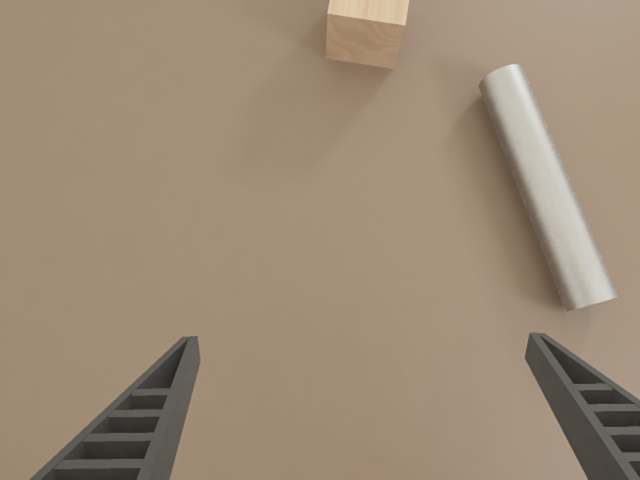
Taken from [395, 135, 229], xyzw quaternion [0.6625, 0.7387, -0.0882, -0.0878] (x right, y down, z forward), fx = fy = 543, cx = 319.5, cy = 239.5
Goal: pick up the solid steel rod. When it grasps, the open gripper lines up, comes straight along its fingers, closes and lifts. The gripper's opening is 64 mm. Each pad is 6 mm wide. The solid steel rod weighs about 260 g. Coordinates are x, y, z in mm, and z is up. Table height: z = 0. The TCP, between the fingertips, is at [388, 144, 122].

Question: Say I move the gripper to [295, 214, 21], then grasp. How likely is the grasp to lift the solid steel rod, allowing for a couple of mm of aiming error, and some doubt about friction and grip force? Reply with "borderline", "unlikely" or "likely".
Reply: unlikely

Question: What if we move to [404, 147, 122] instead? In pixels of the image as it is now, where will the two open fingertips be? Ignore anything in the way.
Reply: [198, 436] and [539, 432]

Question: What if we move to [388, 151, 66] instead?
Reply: [261, 361] and [478, 359]

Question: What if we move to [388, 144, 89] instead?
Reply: [225, 355] and [477, 353]

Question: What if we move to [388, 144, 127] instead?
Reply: [193, 347] and [537, 343]

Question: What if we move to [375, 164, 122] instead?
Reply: [305, 291] and [622, 288]

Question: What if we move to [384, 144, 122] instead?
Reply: [202, 328] and [527, 325]

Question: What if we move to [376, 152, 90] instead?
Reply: [263, 311] and [512, 309]
